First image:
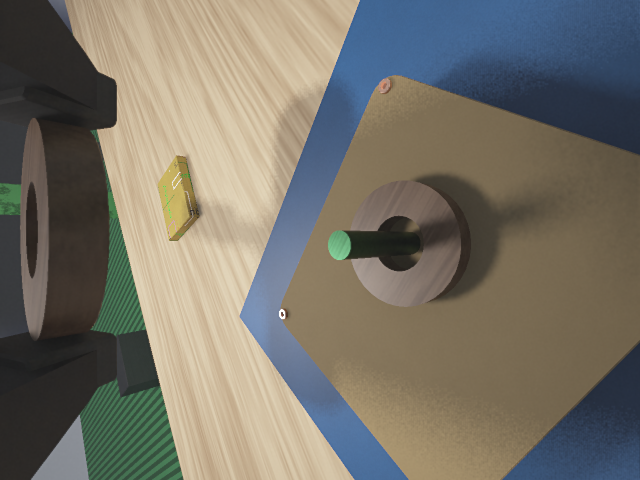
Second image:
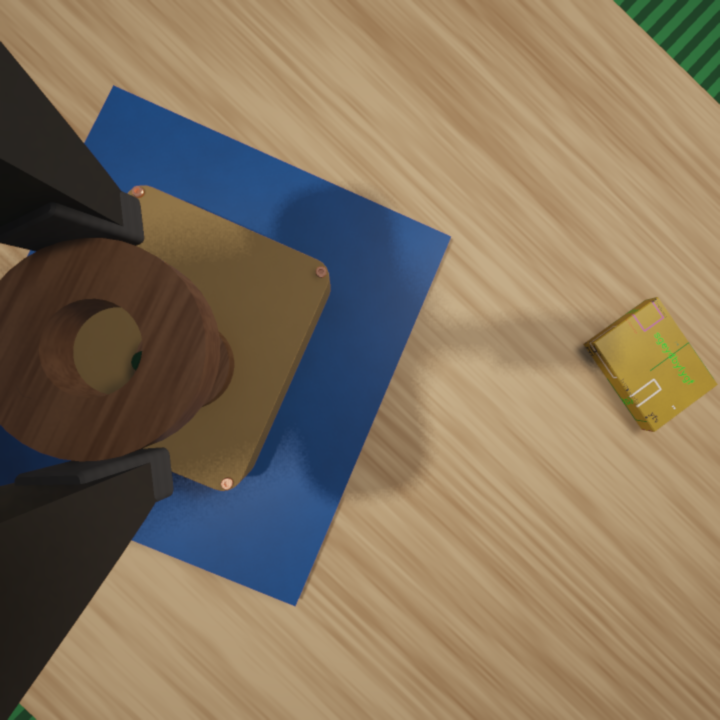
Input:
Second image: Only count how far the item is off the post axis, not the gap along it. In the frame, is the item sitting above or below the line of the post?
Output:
Above
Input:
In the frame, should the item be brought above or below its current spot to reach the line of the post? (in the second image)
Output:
Below
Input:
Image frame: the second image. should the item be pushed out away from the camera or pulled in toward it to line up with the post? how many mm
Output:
pushed out away from the camera, 26.9 mm
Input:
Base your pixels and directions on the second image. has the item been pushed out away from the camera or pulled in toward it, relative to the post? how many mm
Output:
pulled in toward the camera, 26.9 mm
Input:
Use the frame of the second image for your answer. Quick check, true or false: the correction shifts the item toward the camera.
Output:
False
